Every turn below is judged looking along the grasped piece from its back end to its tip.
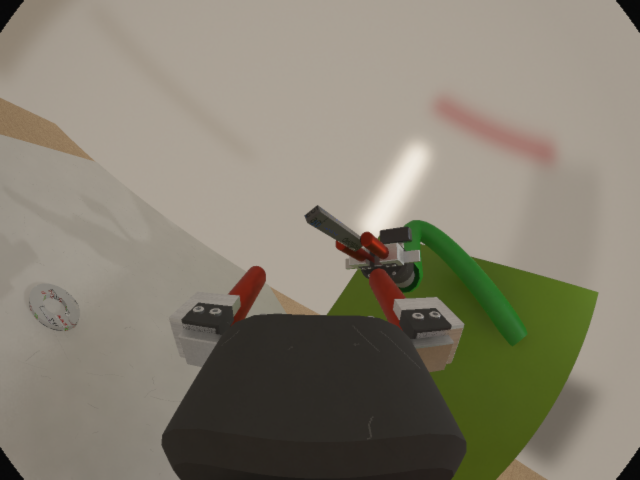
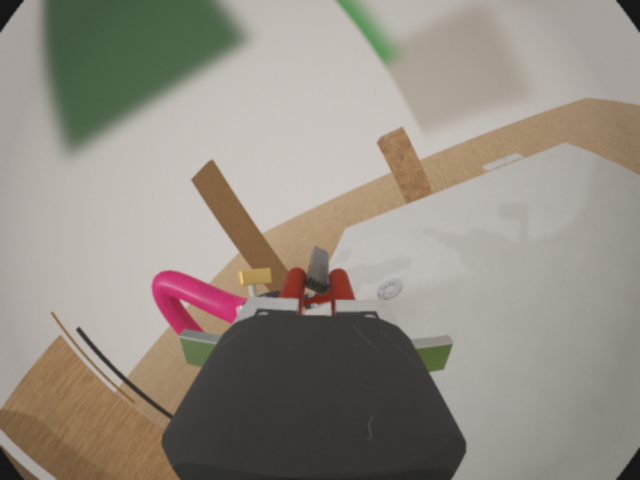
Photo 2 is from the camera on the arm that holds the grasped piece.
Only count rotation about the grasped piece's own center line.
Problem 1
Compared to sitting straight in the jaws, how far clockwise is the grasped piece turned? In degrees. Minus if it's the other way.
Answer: +28
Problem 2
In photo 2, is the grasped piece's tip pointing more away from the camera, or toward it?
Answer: Away
